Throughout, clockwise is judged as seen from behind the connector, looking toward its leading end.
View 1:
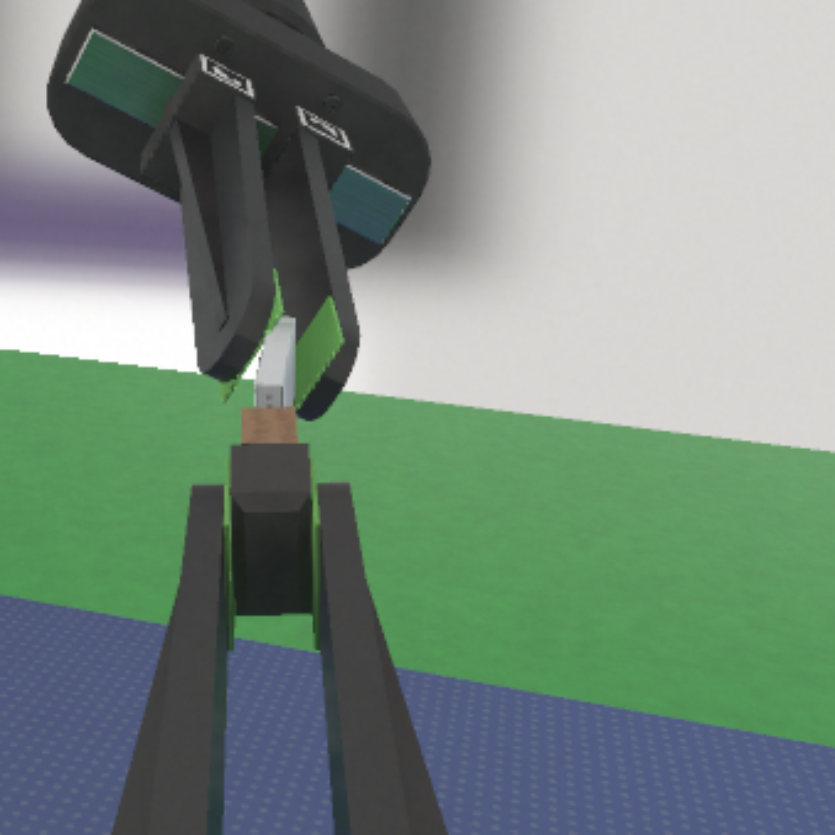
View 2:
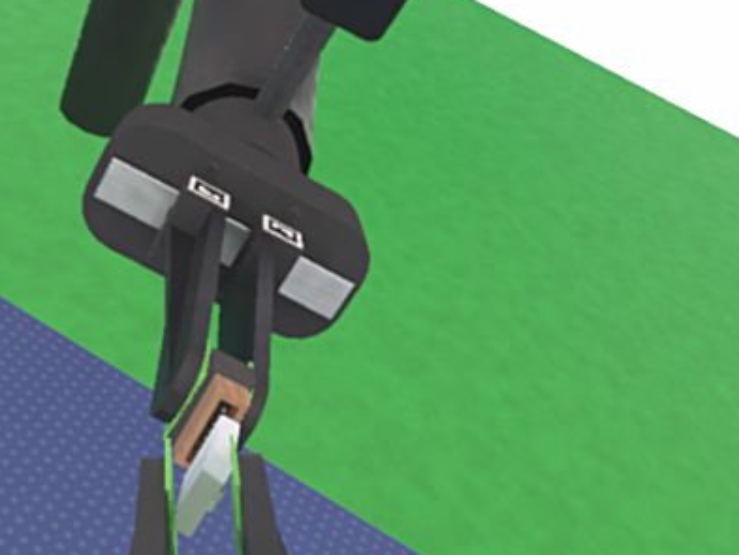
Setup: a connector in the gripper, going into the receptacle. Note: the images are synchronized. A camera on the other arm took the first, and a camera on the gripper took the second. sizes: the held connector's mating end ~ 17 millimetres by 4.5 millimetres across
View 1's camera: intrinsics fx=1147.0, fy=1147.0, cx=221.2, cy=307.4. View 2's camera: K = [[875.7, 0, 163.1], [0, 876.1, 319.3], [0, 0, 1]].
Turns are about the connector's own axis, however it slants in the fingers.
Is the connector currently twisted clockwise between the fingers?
Yes
